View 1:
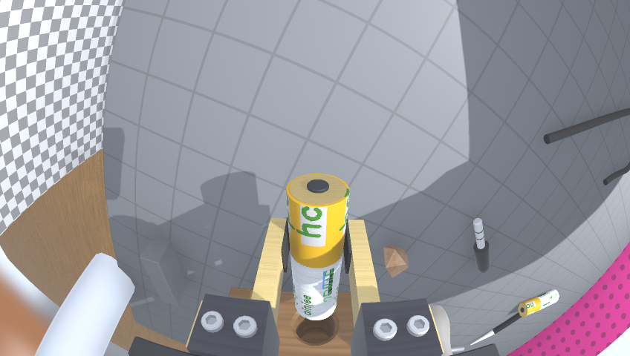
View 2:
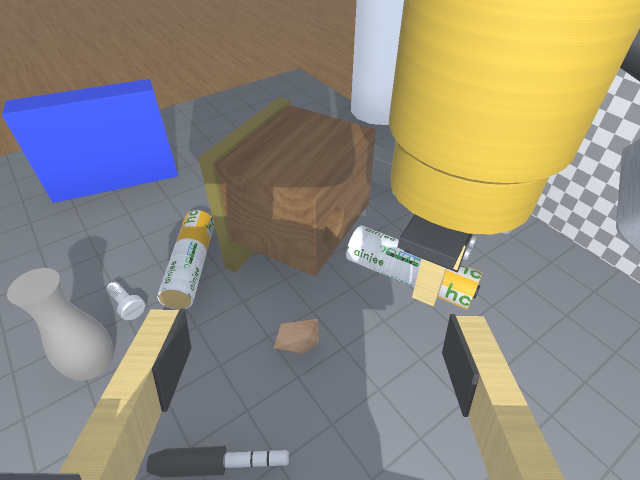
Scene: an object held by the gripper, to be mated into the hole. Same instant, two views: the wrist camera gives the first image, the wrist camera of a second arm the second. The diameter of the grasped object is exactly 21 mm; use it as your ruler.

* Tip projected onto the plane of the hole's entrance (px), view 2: (333, 234)
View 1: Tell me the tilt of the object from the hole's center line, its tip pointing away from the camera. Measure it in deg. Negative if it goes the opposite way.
-0.3
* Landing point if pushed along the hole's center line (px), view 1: (315, 315)
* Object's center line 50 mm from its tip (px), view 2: (438, 276)
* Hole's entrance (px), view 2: (333, 226)
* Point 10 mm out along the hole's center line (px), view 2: (349, 232)
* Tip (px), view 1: (315, 303)
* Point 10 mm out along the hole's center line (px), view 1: (314, 316)
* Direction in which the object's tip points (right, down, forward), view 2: [-0.87, -0.36, 0.34]
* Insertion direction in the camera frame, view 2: [-0.88, -0.34, 0.33]
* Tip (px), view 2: (354, 242)
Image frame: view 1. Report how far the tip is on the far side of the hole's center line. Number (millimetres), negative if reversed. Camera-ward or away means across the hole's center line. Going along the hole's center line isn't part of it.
+5.7
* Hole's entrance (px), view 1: (314, 324)
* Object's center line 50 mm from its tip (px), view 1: (316, 233)
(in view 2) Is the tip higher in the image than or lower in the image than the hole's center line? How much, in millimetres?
Lower, 4.2 mm
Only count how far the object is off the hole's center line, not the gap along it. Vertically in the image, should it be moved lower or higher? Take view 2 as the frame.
Higher
